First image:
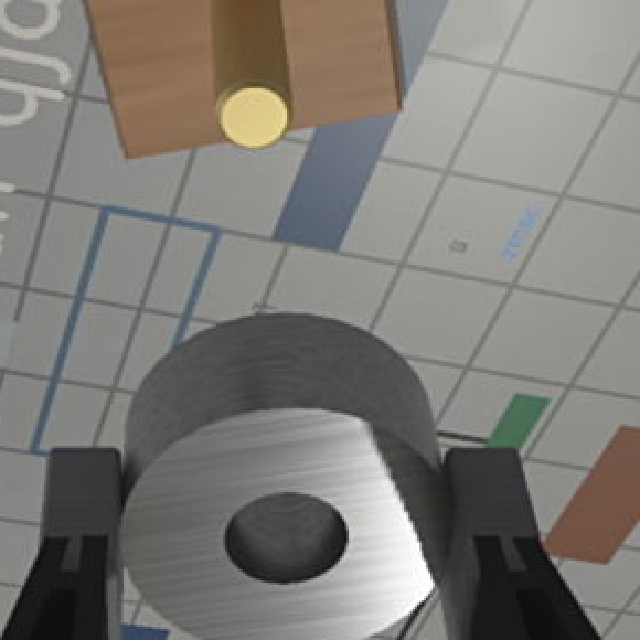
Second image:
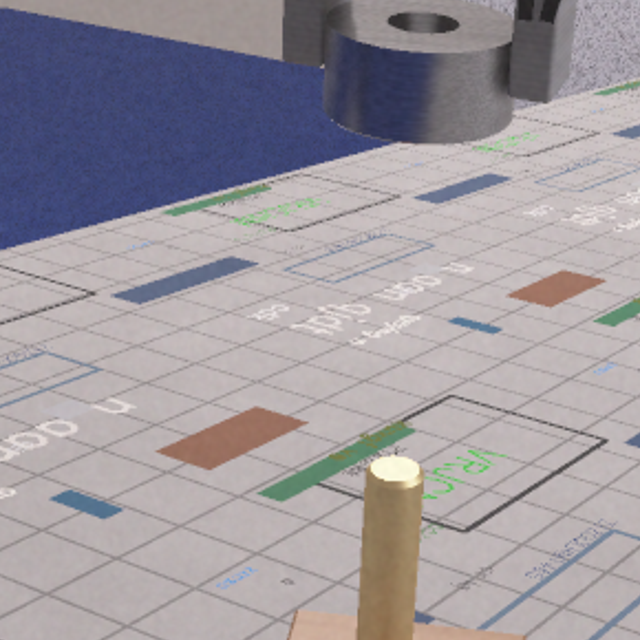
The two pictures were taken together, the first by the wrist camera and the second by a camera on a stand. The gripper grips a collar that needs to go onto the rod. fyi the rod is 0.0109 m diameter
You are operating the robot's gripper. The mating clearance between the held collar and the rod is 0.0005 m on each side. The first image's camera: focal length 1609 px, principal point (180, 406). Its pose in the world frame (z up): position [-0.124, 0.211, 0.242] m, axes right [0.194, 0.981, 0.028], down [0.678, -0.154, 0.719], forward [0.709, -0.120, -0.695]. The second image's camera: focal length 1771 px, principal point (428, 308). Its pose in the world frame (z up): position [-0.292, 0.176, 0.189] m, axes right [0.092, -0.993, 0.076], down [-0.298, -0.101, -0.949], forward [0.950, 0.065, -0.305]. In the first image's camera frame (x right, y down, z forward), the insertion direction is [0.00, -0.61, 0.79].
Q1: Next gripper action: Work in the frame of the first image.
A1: It's lined up and straight, so push it straight on.
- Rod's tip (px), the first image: (254, 117)
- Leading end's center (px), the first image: (278, 437)
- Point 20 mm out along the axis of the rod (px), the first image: (259, 192)
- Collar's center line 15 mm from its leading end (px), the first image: (286, 537)
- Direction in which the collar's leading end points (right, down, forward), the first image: [0.00, -0.61, 0.79]
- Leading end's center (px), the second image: (417, 111)
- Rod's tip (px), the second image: (395, 468)
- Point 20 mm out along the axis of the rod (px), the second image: (401, 372)
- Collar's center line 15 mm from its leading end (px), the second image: (423, 23)
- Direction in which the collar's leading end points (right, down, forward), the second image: [-0.06, 0.90, 0.44]
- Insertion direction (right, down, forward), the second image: [-0.06, 0.90, 0.44]
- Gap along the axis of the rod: 69 mm
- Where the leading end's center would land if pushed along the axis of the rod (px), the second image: (395, 468)
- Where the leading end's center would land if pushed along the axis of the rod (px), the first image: (254, 117)
